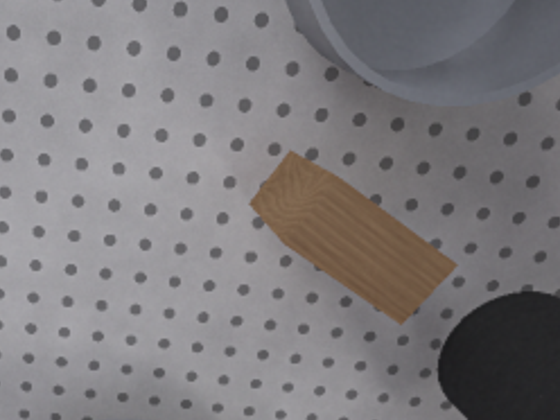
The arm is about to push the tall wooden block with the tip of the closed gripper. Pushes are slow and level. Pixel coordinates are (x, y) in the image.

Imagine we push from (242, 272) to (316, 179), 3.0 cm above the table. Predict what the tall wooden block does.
It slides, and turns clockwise by about 50° (seen from above).
